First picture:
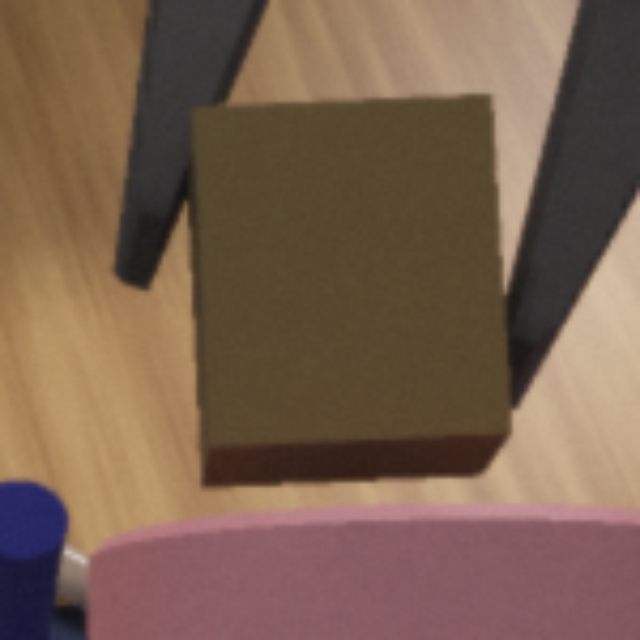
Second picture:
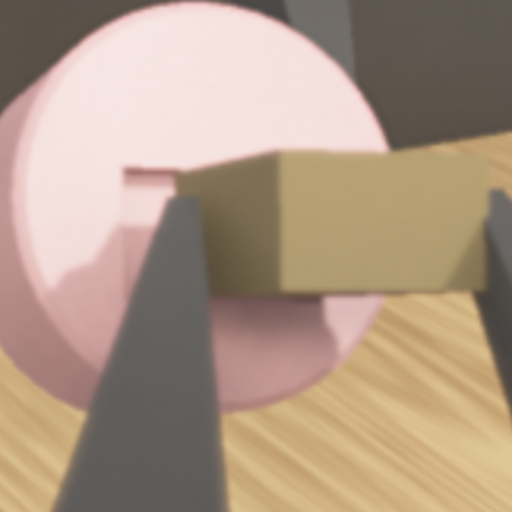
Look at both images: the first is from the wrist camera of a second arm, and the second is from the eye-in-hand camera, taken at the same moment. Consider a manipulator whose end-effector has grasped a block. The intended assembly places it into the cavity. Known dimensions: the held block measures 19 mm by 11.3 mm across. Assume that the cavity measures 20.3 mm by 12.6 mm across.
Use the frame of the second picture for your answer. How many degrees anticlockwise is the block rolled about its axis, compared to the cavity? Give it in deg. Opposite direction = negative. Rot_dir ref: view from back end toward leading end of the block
1
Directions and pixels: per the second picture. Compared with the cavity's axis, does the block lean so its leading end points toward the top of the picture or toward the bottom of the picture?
up
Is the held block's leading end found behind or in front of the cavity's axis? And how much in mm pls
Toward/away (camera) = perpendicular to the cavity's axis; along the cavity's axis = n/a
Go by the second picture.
1.8 mm behind
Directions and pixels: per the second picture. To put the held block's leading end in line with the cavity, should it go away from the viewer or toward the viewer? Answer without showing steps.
toward
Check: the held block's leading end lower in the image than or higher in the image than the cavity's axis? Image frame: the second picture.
lower
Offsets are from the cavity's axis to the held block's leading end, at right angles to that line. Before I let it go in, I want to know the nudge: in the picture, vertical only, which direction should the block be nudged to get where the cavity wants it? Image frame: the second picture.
Up
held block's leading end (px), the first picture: (351, 462)
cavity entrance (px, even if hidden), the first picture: (387, 546)
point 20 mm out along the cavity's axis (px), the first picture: (384, 234)
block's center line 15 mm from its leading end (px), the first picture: (339, 236)
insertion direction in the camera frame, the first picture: [0.01, 1.00, 0.02]
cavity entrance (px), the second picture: (223, 235)
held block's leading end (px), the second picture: (268, 235)
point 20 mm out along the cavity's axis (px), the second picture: (313, 199)
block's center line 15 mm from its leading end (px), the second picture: (346, 226)
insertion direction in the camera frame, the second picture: [-0.32, 0.13, 0.94]
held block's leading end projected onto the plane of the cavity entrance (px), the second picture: (245, 244)
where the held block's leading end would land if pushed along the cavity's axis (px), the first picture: (351, 548)
